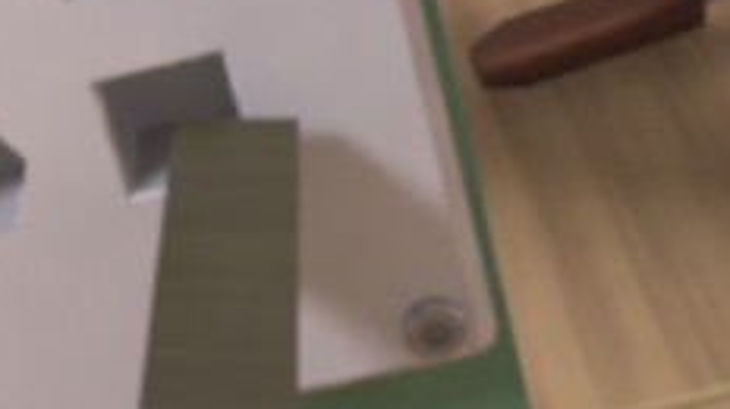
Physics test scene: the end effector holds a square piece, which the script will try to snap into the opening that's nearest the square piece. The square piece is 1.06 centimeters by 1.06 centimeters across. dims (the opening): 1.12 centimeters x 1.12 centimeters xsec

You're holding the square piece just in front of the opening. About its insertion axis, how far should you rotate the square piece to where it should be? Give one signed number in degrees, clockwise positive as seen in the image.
-15°
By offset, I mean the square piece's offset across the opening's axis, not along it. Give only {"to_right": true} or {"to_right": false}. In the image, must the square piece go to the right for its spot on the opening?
{"to_right": false}
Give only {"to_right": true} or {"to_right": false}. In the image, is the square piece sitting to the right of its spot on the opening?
{"to_right": true}
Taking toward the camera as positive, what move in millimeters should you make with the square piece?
3 mm
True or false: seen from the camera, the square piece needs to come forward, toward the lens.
True
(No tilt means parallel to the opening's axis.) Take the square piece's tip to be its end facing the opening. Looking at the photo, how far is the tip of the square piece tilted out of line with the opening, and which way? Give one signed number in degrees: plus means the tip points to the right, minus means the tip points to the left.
2°
